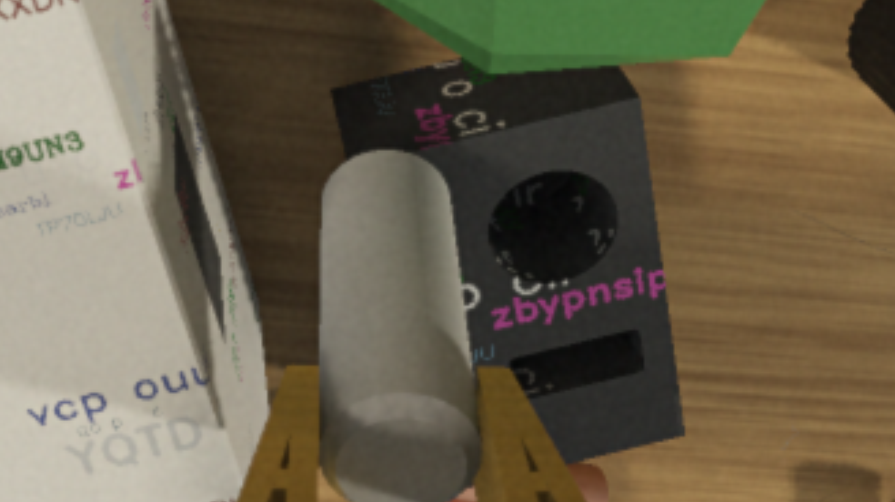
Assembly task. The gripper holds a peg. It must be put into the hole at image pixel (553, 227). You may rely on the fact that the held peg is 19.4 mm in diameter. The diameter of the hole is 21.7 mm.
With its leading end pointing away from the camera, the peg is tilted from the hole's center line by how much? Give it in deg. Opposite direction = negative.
-1

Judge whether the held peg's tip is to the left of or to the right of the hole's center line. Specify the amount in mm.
left, 23.1 mm

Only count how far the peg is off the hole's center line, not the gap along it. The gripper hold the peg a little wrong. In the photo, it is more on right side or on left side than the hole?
Left side

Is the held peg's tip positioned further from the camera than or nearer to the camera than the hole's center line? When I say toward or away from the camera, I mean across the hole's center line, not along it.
nearer

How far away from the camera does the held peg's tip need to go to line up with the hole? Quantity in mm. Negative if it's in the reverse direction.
21.1
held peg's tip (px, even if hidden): [385, 196]
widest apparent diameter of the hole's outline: 133 px
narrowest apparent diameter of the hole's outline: 109 px
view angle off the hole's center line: 36°
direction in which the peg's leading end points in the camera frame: [0.00, -0.46, 0.89]
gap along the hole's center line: 7.1 mm
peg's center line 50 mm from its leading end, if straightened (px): [444, 417]
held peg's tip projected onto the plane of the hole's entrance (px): [379, 172]
